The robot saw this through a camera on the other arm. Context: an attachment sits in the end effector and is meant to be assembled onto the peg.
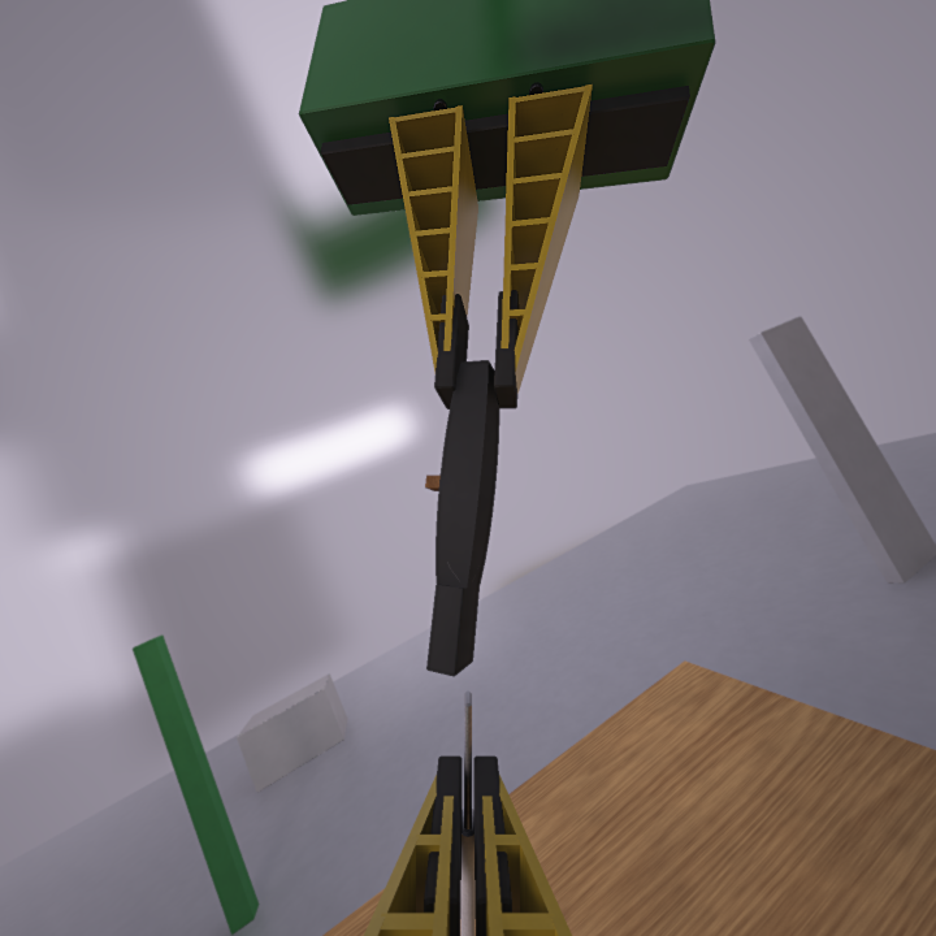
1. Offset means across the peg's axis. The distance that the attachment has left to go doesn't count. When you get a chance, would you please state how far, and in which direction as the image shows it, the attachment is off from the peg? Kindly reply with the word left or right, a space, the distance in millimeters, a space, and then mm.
left 5 mm
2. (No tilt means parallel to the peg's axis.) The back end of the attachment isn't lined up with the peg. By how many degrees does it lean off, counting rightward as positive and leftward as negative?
+6°
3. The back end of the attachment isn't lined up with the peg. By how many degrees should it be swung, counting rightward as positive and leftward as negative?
-6°
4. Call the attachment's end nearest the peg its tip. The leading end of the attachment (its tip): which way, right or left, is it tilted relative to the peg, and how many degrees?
Left, 6°
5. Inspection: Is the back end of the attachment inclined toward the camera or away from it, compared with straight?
The back end is inclined 2° away from the camera.
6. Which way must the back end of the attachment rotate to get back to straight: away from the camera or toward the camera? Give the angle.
Toward the camera, 2°
